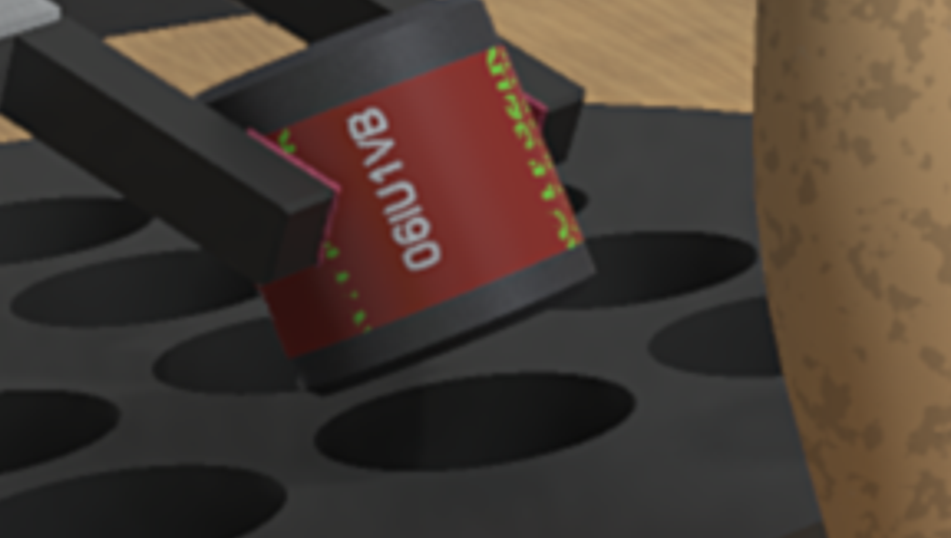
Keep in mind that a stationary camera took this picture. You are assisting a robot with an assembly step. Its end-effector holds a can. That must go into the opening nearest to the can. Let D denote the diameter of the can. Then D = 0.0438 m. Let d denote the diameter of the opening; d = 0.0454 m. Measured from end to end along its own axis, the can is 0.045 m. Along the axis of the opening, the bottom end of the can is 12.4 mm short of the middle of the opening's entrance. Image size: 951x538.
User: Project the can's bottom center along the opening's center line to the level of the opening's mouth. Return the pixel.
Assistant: [466, 426]

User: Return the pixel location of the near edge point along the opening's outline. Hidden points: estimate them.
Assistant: [482, 467]

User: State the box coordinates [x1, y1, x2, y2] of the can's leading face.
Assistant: [320, 289, 587, 396]

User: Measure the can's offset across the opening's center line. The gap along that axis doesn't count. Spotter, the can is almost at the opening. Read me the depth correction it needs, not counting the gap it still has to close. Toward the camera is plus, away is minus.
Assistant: -2.5 mm

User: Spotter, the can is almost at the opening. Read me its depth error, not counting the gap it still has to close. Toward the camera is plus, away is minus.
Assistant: +2.5 mm

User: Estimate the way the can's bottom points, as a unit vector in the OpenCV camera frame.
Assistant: [0.36, 0.92, 0.11]

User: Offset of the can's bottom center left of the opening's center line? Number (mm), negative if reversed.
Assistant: 1.5

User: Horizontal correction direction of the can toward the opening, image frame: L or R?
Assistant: R

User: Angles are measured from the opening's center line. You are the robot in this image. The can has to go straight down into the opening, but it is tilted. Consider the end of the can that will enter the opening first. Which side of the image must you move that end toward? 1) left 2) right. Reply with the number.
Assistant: 1

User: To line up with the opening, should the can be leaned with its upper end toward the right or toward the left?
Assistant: Its upper end should be leaned toward the right.

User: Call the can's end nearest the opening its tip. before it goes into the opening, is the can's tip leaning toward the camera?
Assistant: yes

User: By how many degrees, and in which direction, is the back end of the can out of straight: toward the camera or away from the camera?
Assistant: 13°, away from the camera

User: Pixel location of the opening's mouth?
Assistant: [476, 420]

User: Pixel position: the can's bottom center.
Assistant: [454, 342]
